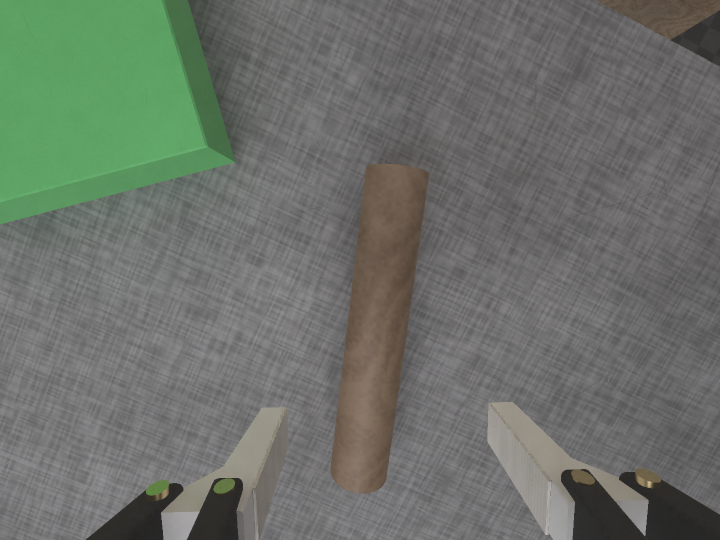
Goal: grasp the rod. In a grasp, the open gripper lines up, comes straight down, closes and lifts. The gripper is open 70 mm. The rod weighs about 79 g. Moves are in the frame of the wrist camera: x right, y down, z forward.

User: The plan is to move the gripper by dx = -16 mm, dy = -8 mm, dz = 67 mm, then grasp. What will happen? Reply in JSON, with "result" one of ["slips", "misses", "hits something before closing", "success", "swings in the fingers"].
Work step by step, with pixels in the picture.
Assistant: Open fingertips: (286, 353) and (412, 350)
Their height above the table: 10 mm
Way in: clear.
The fingers overlap it by 22 mm from their tips.
Width at the pads: 34 mm
Once gripped, the pads press on it about 10° from head-on.
Weight: about 79 g
Center of mass: (376, 329), 14 mm horizontally from the middle of where it's gripped
The pads can hold that.
Answer: {"result": "success"}

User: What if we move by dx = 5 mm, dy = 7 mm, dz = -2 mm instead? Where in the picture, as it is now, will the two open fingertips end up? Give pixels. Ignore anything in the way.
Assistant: (300, 451) and (504, 446)

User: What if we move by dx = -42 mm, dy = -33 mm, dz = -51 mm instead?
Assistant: (16, 380) and (374, 372)
